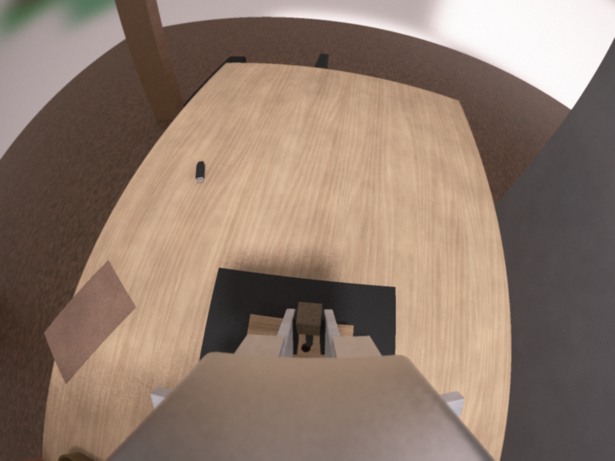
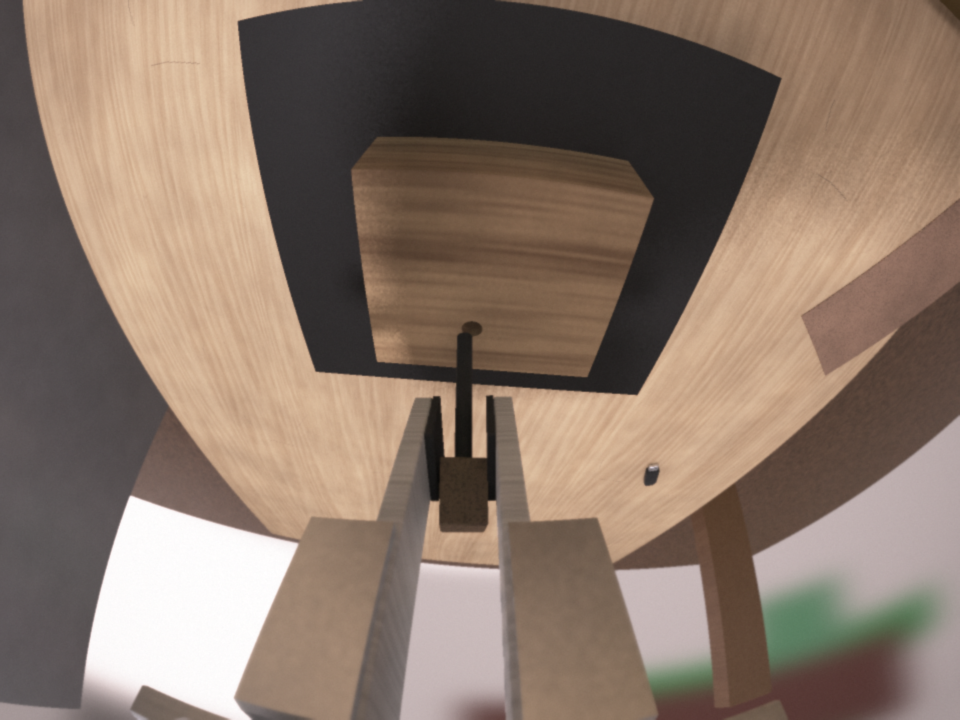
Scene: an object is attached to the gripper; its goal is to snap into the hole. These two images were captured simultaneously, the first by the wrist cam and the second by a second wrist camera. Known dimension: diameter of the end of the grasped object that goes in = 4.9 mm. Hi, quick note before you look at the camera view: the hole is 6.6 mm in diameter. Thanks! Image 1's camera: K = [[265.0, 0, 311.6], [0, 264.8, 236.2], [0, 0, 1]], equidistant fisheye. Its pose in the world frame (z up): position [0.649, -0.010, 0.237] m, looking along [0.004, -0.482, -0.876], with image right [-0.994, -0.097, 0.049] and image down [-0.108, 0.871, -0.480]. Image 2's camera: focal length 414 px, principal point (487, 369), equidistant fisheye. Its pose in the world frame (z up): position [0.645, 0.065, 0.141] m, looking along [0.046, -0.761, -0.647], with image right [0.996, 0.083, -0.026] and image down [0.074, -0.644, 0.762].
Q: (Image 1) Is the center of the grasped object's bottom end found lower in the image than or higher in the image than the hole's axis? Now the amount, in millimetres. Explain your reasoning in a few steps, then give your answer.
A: Tip at (309, 343), hole at (305, 347)
Gap along the axis ≈ 0.5 mm
Pushed straight in, it lands at (309, 343)
Its miss has a component of 4.2 px up in the image
Scale that way ≈ 1.39 px/mm
Offset = 4.2 / 1.39 = 3.0 mm
Final answer: higher, 3.0 mm
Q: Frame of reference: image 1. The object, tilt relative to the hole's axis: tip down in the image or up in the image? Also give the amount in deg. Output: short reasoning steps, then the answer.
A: Tip at (309, 343)
50 mm back along its center line: (309, 320)
If it were straight, that would be at (313, 334)
The difference has a component of 14.3 px up in the image
At about 1.85 px/mm, that's 14.3 / 1.85 = 7.7 mm
Its tail end leans asin(7.7 / 50) = 9° that way, so its tip points down in the image
Final answer: down, 9 degrees
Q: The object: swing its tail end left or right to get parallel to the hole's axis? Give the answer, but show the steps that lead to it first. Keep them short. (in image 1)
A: Tip at (309, 343)
50 mm back along its center line: (309, 320)
If it were straight, that would be at (313, 334)
The difference has a component of 3.8 px left
At about 1.91 px/mm, that's 3.8 / 1.91 = 2.0 mm
Its tail end leans asin(2.0 / 50) = 2° that way, so its tip points right
Final answer: right
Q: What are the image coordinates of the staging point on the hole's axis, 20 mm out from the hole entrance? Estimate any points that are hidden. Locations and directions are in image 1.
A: (306, 345)
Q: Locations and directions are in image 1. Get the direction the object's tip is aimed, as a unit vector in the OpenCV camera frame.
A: [-0.01, 0.61, 0.79]
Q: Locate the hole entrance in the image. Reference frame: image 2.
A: (472, 328)
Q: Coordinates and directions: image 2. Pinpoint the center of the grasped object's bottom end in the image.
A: (464, 336)
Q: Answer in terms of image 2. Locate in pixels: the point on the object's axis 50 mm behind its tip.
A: (463, 492)
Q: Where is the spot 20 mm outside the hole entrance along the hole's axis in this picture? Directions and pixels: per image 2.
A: (468, 378)
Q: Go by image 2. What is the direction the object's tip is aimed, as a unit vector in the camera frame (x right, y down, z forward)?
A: [-0.02, -0.85, 0.52]
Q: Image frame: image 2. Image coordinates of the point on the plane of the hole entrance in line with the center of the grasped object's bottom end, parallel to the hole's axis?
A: (464, 335)
